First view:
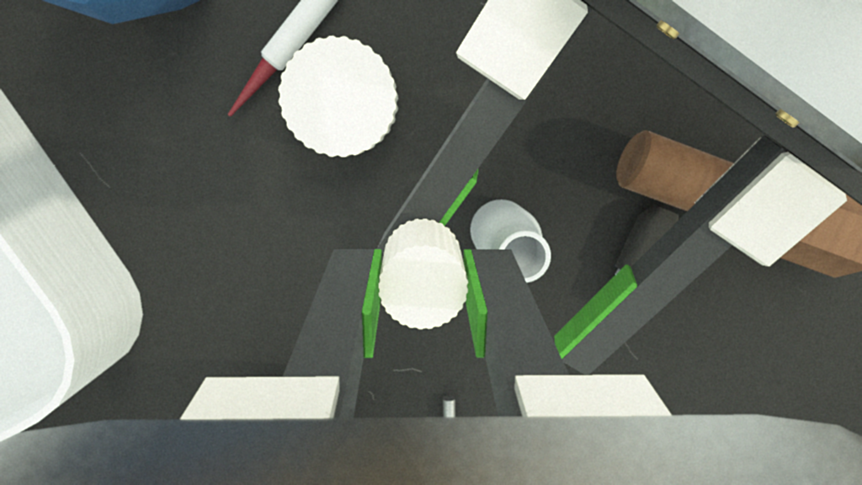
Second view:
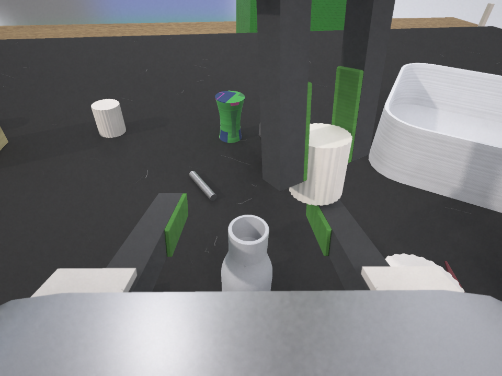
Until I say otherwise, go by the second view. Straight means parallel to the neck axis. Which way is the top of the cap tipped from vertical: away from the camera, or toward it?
away

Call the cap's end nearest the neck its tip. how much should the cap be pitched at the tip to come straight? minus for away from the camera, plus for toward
-4°

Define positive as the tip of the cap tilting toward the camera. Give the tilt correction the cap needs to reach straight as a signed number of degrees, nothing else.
-4

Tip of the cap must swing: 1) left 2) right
1

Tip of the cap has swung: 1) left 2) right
2

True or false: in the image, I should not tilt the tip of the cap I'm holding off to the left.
False

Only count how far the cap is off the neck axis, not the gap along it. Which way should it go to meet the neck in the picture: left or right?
Left

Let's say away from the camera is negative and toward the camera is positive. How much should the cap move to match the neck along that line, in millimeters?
+20.0 mm

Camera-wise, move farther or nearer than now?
Nearer

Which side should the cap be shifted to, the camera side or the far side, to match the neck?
The camera side, 20.0 mm.
